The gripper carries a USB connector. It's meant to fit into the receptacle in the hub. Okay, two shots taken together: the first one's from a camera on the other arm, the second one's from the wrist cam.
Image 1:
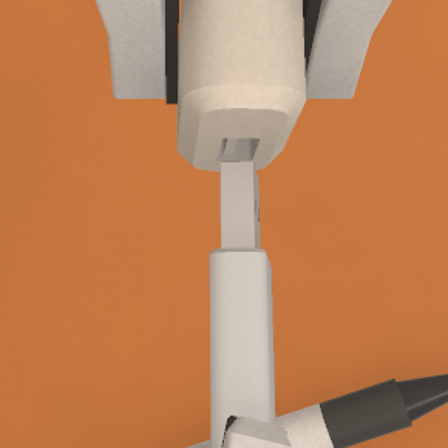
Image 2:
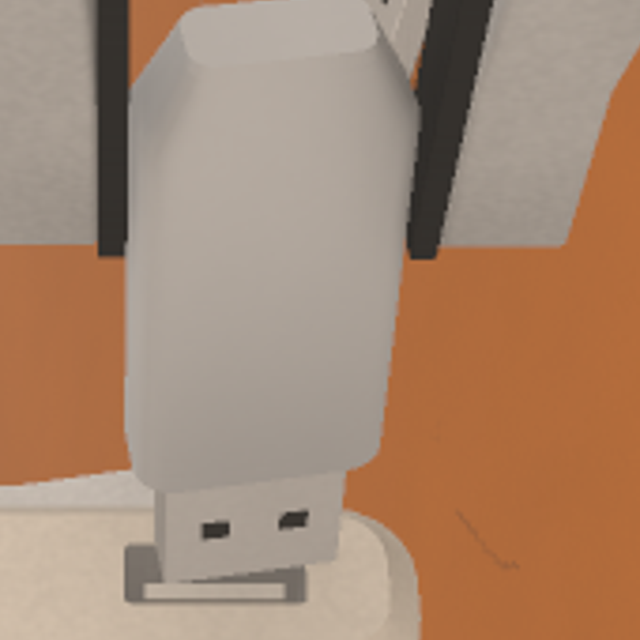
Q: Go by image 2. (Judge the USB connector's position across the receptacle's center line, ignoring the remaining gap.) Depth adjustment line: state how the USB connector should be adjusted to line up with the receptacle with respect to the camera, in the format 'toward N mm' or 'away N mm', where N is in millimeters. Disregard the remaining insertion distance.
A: toward 0.6 mm
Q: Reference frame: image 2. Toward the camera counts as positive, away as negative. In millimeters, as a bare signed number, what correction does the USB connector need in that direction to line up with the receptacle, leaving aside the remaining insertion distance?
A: 0.6
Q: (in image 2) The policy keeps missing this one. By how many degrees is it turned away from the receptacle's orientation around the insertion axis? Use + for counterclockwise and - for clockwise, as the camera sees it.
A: 9°
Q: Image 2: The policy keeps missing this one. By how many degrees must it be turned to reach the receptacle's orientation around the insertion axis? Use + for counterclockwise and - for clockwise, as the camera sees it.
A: -9°
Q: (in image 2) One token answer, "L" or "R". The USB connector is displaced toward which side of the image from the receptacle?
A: R
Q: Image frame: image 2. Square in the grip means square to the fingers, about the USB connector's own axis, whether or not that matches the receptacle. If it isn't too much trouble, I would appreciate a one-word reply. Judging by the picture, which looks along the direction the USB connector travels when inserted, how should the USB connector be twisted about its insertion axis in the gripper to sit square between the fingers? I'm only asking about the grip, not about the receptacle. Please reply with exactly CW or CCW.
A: CW
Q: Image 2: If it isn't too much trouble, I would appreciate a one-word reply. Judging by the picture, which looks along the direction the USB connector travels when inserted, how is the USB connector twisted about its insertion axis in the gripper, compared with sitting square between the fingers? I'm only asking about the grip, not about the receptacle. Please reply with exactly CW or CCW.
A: CCW
